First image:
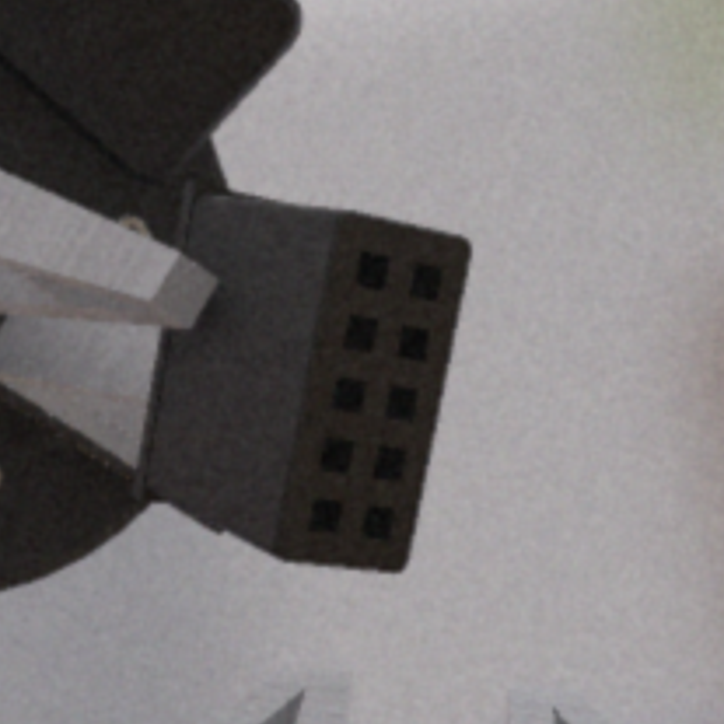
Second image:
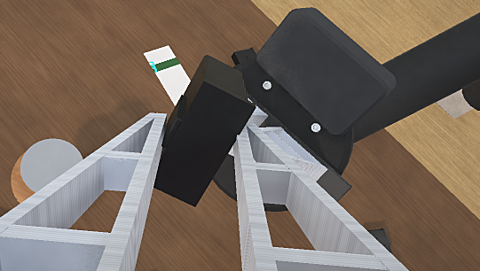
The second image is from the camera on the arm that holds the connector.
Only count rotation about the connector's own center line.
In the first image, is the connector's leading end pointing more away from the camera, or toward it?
toward

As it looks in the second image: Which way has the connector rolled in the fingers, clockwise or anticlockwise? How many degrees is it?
24° clockwise

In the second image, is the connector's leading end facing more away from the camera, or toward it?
away
